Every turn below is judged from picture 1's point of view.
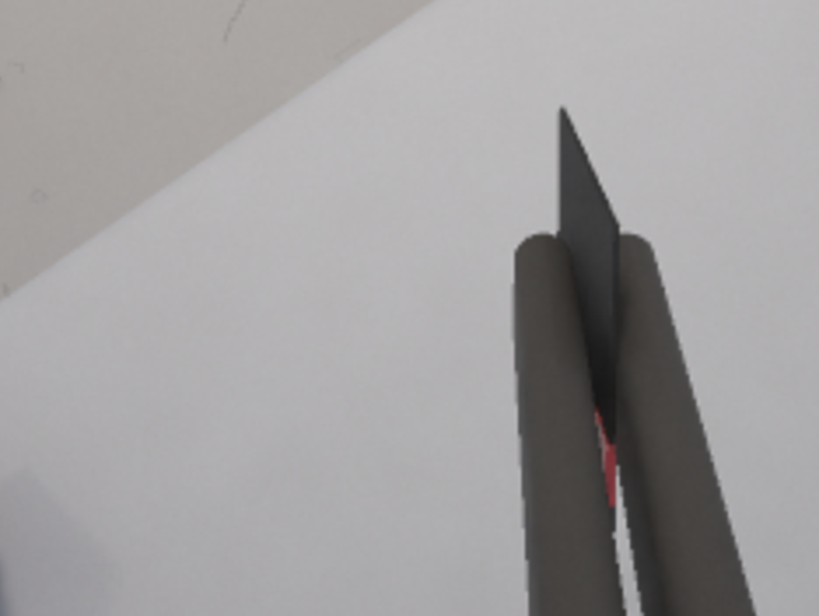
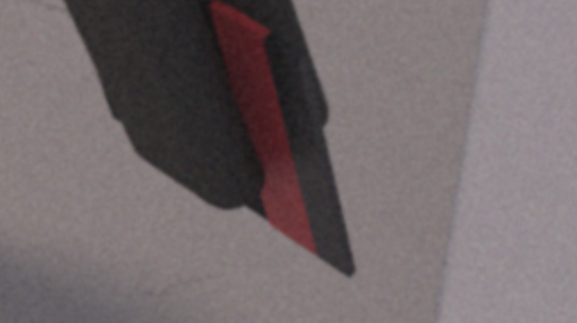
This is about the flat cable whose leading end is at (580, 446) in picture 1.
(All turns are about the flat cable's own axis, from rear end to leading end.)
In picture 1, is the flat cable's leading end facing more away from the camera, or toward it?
away
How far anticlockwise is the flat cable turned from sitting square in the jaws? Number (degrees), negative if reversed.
+6
